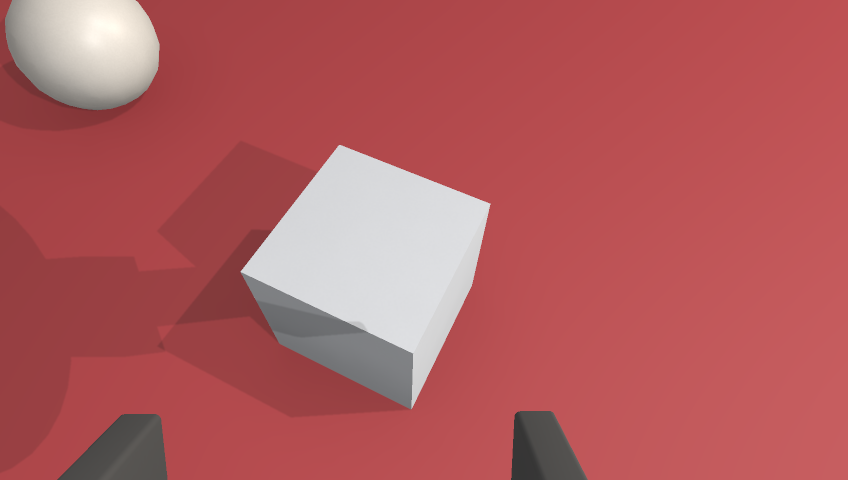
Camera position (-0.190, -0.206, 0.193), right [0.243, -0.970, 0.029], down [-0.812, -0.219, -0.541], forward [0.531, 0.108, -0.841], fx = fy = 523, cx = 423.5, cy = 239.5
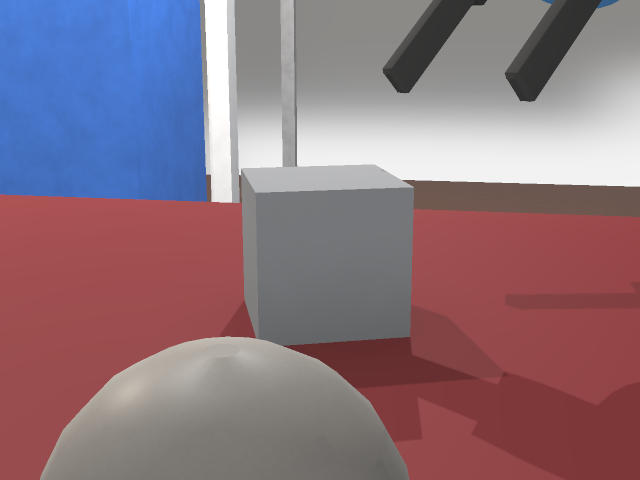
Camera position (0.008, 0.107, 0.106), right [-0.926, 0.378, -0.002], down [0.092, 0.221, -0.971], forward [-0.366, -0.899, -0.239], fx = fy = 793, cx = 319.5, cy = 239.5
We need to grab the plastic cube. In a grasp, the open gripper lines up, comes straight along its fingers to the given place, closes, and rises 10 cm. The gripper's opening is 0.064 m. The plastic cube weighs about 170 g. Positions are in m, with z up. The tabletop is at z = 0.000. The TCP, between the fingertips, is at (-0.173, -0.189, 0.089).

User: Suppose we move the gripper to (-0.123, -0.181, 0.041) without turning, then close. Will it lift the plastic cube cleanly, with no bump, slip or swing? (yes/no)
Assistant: no

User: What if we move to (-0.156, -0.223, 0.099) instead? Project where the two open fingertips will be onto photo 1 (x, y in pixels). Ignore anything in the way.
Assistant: (371, 387) and (718, 385)
